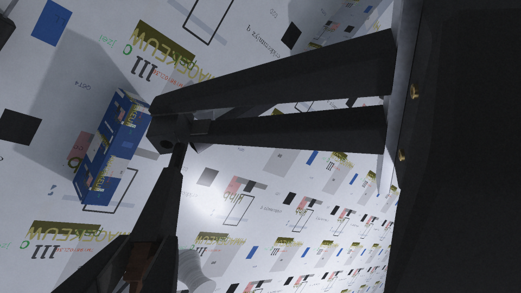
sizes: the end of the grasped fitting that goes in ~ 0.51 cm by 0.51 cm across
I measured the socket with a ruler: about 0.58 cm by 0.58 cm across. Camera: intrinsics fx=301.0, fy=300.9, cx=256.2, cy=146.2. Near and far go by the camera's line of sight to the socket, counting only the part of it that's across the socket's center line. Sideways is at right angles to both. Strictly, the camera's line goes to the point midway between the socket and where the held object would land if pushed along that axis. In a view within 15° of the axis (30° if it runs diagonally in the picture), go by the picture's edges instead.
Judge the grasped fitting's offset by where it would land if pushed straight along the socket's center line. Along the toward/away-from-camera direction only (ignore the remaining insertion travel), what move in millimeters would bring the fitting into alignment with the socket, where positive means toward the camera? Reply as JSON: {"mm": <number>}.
{"mm": -3.7}
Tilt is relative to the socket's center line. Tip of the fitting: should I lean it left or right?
Left.
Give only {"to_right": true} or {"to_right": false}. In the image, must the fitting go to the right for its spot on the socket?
{"to_right": false}
